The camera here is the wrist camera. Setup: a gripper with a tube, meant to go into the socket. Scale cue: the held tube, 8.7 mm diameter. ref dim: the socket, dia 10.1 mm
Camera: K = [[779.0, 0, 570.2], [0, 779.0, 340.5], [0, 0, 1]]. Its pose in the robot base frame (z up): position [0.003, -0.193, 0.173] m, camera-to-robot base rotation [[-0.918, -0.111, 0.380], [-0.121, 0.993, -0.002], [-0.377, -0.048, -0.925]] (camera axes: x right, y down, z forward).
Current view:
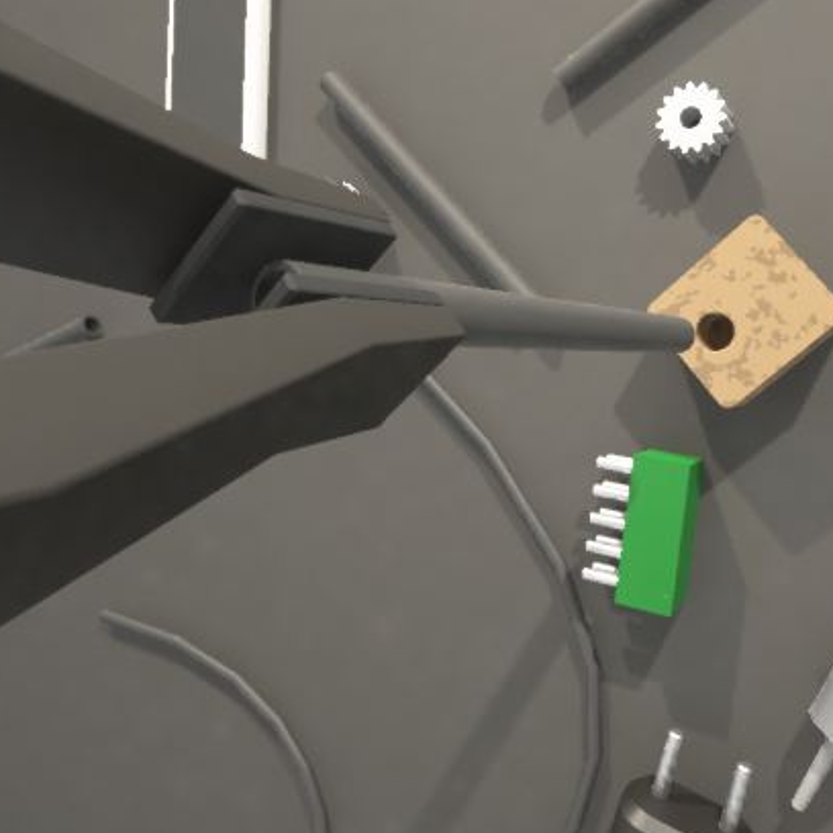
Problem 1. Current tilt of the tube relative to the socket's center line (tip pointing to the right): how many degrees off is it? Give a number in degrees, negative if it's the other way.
7

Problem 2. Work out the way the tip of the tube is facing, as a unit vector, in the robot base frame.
[-0.11, -0.04, -0.99]

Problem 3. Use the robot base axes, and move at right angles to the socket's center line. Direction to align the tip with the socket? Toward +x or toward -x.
-x

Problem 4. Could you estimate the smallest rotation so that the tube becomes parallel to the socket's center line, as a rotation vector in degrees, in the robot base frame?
[2, -6, 0]

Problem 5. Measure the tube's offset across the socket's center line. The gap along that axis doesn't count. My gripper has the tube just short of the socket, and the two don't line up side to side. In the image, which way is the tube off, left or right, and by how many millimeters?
Left, 3.9 mm

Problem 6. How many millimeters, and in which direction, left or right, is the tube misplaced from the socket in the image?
3.9 mm, left

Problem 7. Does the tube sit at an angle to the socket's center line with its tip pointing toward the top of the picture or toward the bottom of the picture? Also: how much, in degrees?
1° up

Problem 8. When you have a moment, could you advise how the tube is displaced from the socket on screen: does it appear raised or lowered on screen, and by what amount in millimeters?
Lowered, 2.0 mm

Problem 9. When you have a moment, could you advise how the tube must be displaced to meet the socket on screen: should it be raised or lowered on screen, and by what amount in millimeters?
Raised, 2.0 mm

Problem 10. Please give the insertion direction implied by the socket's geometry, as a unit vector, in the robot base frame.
[0.00, 0.00, -1.00]

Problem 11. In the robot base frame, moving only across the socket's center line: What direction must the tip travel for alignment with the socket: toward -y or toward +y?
-y
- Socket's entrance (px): [714, 332]
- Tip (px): [677, 335]
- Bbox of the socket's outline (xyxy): [695, 313, 733, 351]
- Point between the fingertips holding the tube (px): [374, 312]
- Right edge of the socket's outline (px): [733, 331]
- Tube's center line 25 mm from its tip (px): [634, 331]
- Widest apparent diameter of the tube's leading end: 37 px
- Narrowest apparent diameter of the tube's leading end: 34 px
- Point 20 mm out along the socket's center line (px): [697, 327]
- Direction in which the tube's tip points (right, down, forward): [0.48, 0.02, 0.88]

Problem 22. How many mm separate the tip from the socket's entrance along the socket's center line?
Can't tell exactly when looking along the axis: about 9 to 31 mm. A side view would settle it.
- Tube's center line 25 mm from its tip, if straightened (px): [647, 328]
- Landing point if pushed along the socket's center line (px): [700, 340]
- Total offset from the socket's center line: 4.4 mm
